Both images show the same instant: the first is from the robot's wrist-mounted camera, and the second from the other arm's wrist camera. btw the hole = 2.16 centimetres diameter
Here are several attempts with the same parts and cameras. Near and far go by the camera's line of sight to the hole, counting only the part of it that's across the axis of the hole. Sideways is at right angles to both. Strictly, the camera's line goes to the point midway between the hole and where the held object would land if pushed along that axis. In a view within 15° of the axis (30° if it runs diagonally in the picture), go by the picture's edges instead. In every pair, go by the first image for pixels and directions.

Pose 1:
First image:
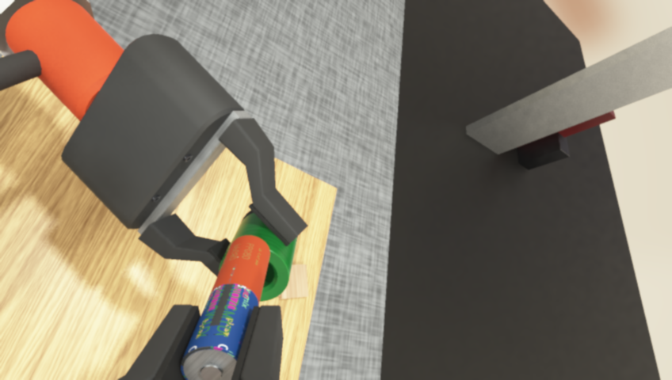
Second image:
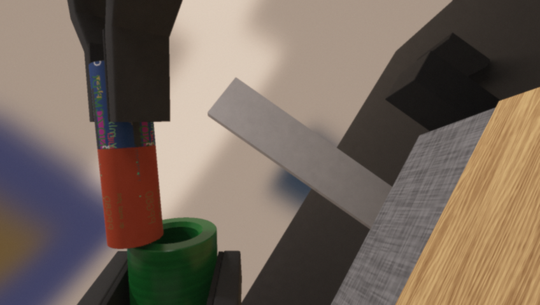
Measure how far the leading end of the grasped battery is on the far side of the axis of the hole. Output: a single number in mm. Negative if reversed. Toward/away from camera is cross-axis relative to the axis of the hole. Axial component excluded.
-14.8
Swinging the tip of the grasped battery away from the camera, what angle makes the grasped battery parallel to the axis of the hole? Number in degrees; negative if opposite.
-2.3

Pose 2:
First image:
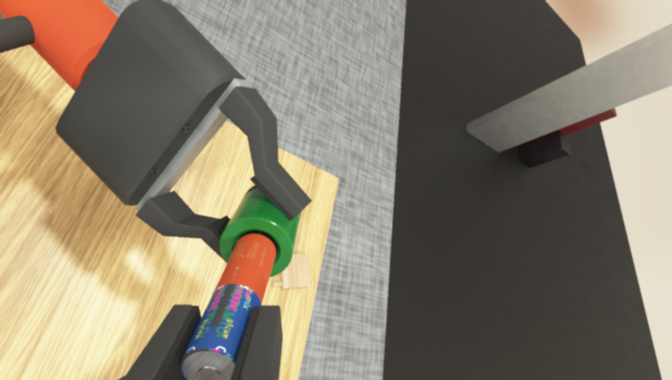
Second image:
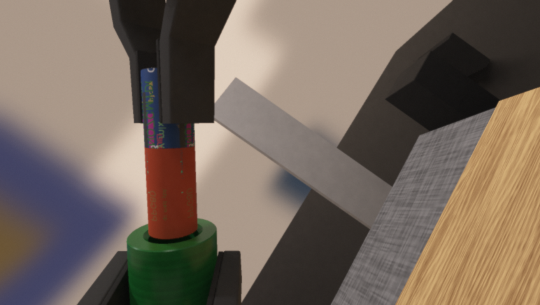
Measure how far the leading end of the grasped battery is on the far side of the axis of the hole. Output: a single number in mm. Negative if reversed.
0.0
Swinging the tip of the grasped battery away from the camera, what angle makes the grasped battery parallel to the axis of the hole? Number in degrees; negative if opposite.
0.0

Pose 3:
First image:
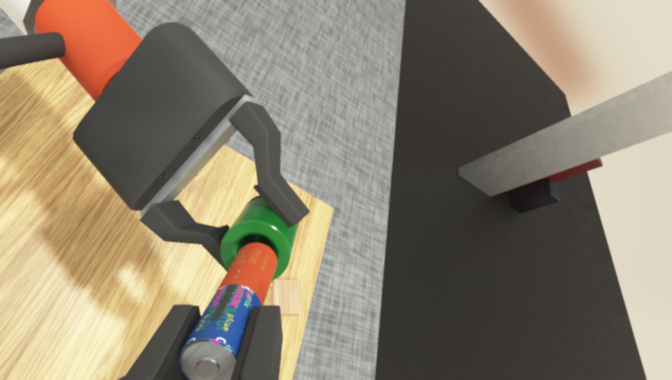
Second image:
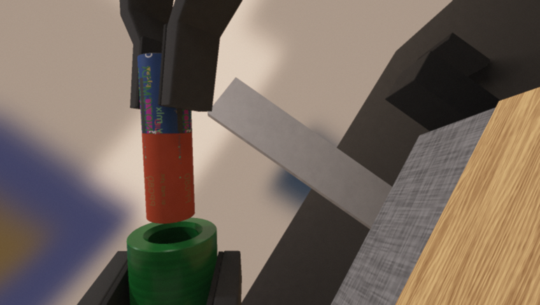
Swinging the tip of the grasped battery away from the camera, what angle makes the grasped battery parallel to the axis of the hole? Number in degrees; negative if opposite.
-0.2
